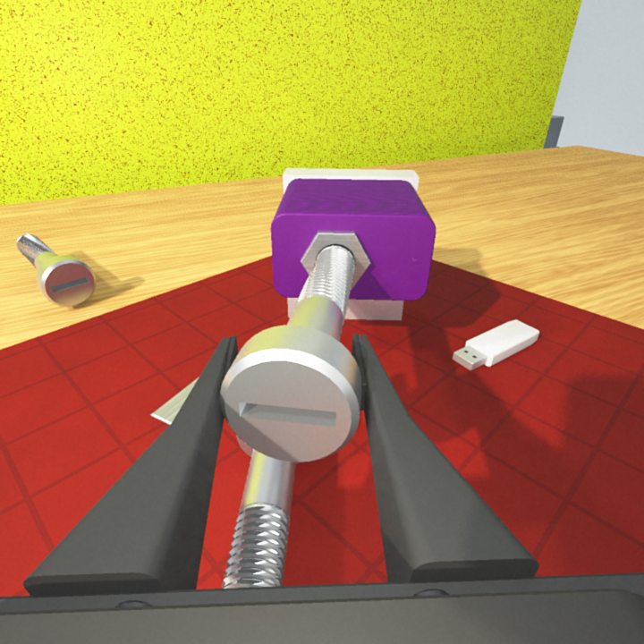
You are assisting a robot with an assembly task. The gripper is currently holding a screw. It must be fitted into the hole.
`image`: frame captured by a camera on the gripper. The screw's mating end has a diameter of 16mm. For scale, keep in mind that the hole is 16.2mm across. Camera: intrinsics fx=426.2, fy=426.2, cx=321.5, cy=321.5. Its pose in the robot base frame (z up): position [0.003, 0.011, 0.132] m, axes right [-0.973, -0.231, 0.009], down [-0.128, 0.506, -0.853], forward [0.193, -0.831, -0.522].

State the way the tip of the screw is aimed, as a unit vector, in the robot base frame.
[0.09, -0.99, -0.06]
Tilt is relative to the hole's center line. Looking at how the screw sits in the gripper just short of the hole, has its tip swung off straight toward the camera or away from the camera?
Its tip has swung 3° away from the camera.
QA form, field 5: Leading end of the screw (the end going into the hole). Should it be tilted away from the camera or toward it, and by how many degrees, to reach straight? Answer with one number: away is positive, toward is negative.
-3°
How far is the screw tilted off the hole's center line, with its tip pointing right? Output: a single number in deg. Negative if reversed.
6
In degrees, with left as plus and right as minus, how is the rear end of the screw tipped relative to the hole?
+6°
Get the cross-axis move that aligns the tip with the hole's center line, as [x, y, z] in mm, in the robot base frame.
[0.0, 0.0, 0.1]
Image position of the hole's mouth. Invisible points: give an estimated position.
[335, 263]
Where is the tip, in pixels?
[335, 264]
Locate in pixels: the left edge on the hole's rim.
[315, 262]
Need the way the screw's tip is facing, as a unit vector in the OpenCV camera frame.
[0.14, -0.46, 0.88]
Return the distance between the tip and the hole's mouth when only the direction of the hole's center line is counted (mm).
1.0 mm
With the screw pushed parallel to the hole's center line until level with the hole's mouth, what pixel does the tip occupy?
[335, 263]
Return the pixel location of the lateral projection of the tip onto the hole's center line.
[335, 264]
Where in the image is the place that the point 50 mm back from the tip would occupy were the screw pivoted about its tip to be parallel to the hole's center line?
[334, 331]
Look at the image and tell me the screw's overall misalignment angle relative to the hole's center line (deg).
7 degrees
